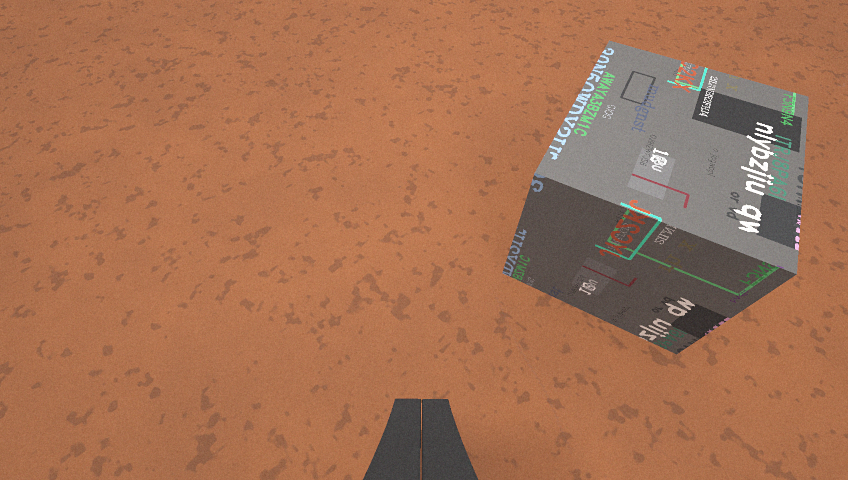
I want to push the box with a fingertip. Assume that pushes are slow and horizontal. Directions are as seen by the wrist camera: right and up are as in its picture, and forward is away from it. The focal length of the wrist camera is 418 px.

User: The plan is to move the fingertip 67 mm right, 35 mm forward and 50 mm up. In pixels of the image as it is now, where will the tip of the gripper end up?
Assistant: (615, 220)

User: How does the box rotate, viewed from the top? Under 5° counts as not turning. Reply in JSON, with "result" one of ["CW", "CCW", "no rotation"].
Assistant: {"result": "no rotation"}

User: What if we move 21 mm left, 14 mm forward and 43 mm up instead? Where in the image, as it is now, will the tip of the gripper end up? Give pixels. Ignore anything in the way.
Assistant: (351, 239)

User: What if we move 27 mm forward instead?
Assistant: (422, 372)
